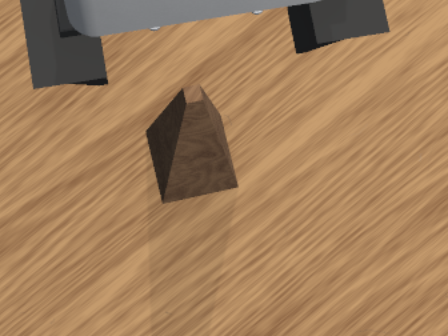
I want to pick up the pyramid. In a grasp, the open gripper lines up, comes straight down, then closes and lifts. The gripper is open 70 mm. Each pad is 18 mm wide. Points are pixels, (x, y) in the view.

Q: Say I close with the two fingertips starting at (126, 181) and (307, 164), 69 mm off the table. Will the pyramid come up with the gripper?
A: No.
